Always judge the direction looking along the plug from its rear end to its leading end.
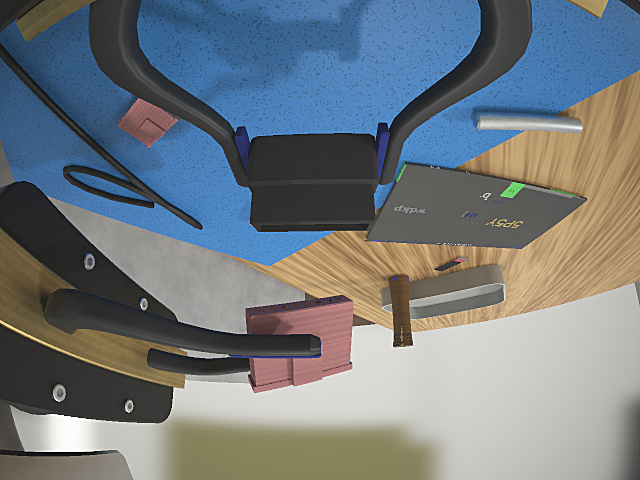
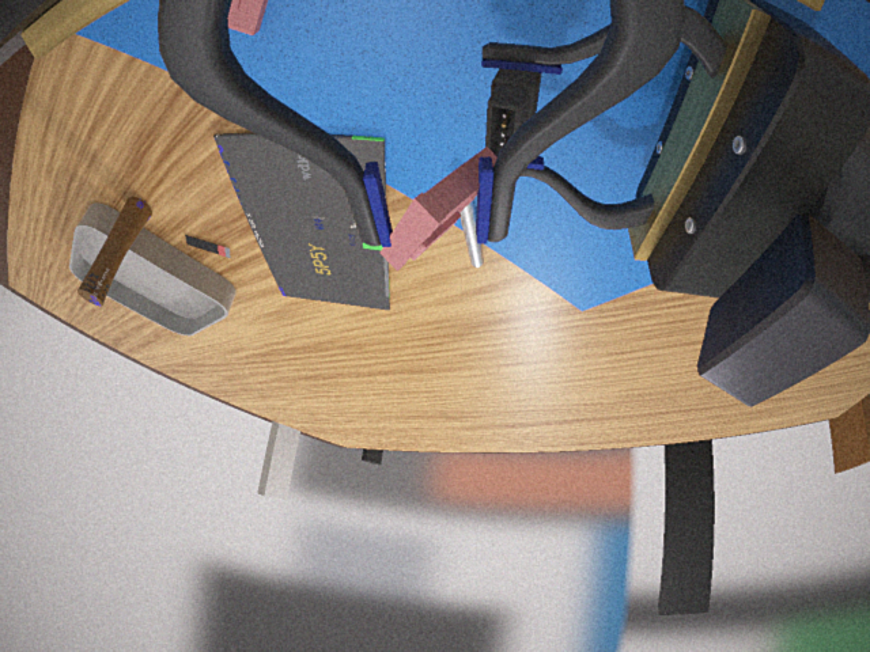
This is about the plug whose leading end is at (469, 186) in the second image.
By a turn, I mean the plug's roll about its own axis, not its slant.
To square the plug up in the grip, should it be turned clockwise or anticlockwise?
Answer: anticlockwise
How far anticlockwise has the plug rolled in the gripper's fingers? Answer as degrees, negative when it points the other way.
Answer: -30
